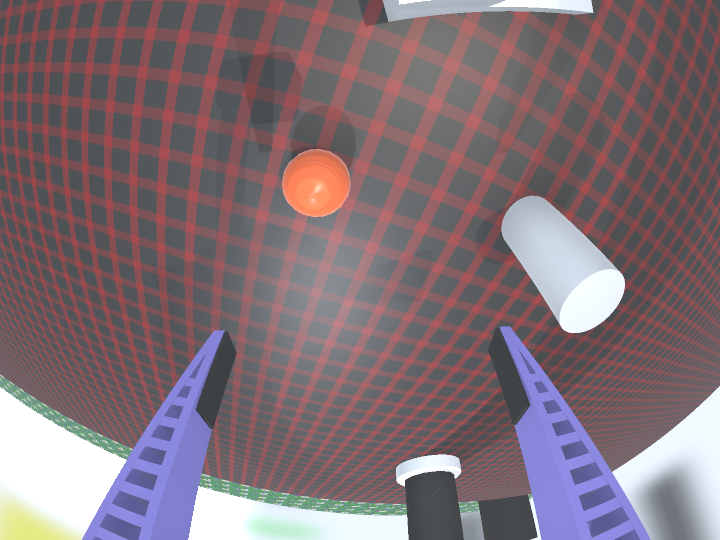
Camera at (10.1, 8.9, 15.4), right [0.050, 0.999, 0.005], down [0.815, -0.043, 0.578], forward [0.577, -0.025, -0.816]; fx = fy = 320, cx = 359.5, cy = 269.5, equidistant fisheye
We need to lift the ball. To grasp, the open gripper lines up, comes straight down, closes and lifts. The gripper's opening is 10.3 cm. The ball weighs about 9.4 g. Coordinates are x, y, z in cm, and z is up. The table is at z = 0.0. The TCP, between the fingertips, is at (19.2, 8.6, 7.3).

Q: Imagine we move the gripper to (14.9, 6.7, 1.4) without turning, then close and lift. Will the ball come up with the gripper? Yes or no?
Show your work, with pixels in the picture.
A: Open fingertips: (214, 189) and (427, 181)
Their height above the table: 1.4 cm
Way in: clear.
The fingers overlap it by 1.8 cm from their tips.
Width at the pads: 3.0 cm
Once gripped, the pads press on it head-on.
Weight: about 9.4 g
Center of mass: (316, 183), 0.0 cm horizontally from the middle of where it's gripped
The pads can hold that.
Answer: Yes
